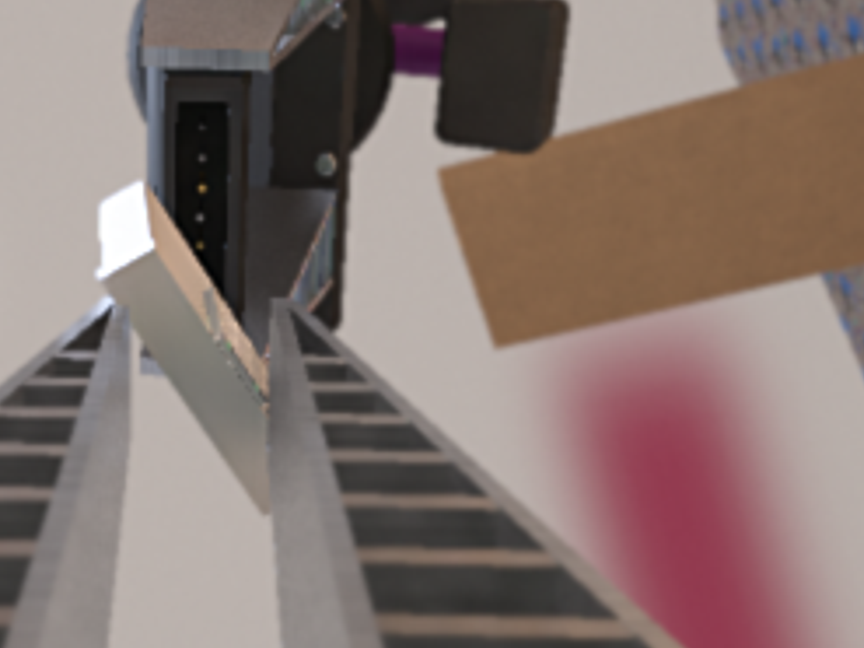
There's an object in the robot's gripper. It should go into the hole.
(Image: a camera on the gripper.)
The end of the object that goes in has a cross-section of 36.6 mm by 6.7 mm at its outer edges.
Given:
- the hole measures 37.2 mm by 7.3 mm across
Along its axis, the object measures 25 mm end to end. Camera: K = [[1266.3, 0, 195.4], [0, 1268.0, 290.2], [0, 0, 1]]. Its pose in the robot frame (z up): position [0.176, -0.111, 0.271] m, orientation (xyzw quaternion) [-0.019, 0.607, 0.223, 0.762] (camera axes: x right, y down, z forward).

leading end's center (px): (193, 300)
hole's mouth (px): (200, 234)
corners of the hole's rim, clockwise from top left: (176, 100), (230, 101), (223, 360), (172, 359)
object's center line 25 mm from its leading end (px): (210, 388)
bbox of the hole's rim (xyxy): [172, 100, 230, 360]
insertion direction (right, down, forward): [0.01, -0.32, 0.95]
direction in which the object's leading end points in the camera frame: [-0.08, -0.41, 0.91]
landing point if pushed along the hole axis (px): (194, 285)
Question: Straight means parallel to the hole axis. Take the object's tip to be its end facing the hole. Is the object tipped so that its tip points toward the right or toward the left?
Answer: Its tip points toward the left.
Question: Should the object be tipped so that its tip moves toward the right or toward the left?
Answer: Its tip should move toward the right.
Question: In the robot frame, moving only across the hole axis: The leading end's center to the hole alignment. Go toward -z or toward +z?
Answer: -z
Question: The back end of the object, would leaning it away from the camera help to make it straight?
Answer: No
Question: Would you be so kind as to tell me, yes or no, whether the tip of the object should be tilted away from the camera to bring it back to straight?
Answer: Yes
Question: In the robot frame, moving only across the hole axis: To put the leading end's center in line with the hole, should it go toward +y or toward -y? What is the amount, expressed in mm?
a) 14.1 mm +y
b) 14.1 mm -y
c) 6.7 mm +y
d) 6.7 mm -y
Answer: d
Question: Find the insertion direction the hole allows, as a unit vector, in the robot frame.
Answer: [0.99, 0.00, 0.16]
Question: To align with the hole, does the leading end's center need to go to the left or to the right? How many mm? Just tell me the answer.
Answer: right, 0.7 mm
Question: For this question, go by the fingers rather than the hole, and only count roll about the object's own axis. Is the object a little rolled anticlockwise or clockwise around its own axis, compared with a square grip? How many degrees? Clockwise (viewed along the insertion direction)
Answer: anticlockwise, 31.4°
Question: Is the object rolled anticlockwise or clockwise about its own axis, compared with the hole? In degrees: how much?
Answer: anticlockwise, 31.7°
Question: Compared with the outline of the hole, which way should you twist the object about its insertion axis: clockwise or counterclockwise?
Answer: Twist it clockwise.
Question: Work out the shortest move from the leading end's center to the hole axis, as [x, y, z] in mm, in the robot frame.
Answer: [0.5, -6.7, -3.1]
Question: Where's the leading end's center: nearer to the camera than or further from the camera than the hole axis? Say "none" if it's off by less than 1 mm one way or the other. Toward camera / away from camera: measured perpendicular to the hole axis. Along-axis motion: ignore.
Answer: further
